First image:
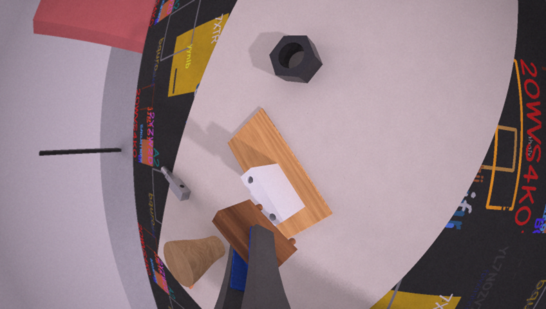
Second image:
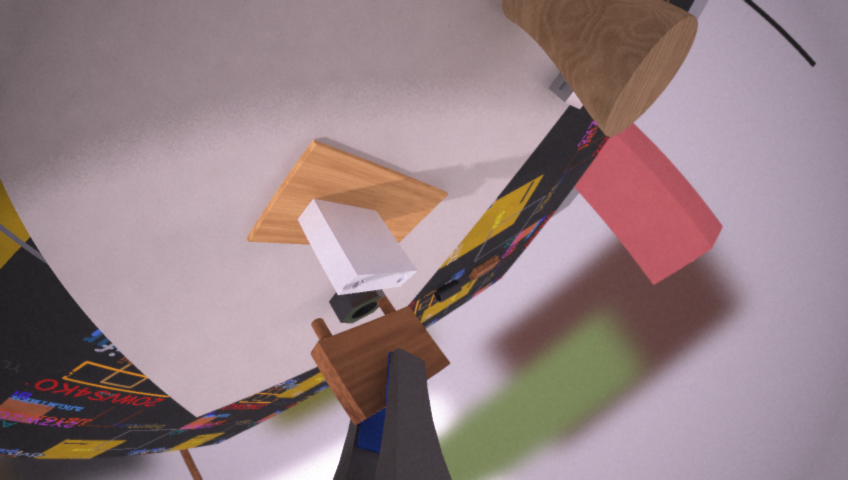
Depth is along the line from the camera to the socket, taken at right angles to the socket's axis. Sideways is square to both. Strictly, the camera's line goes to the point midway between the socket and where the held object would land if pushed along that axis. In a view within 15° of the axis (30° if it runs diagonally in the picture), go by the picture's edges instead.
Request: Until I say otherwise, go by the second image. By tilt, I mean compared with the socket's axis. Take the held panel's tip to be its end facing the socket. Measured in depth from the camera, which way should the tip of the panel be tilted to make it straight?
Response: Toward the camera
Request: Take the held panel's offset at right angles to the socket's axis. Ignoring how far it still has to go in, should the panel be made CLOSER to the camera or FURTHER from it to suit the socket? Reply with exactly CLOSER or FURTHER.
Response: FURTHER
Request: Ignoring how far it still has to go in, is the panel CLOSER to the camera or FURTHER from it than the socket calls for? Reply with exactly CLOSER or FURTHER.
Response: CLOSER
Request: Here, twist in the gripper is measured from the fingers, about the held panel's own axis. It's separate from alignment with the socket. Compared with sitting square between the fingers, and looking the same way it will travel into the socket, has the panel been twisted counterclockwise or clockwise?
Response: counterclockwise
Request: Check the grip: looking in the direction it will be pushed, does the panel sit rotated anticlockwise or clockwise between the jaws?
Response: It sits rotated anticlockwise between the jaws.
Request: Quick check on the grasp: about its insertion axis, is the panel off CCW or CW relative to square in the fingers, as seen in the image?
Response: CCW
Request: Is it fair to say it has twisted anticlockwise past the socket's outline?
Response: Yes
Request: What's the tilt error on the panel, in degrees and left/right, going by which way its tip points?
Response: 2° left
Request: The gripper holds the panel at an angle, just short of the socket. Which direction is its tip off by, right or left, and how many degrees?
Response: Left, 2 degrees
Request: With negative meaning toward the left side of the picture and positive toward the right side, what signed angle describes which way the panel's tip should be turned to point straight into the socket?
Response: +2°
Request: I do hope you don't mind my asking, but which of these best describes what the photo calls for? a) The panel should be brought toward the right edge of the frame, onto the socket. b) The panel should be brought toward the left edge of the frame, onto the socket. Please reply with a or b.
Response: a
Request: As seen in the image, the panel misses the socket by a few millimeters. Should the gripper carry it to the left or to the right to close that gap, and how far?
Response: To the right, 17 mm
